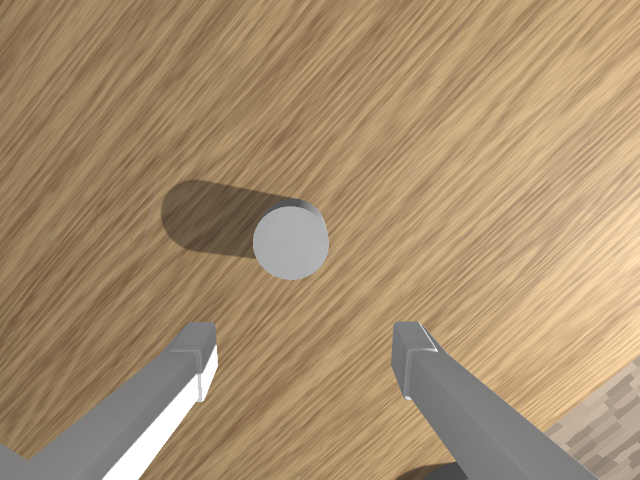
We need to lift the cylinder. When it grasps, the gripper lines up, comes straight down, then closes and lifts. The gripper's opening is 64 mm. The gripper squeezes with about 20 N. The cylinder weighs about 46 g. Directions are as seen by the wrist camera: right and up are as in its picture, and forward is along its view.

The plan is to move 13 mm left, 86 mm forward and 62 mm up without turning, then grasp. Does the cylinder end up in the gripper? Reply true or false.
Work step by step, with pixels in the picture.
Open fingertips: [235, 200] and [343, 201]
Their height above the table: 22 mm
Way in: clear.
The fingers overlap it by 11 mm from their tips.
They meet a corner or a slope.
That's too steep for friction to hold.
Answer: false

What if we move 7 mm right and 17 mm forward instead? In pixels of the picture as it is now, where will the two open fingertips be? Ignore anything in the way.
[246, 333] and [402, 333]

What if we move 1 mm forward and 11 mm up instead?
[218, 312] and [391, 312]
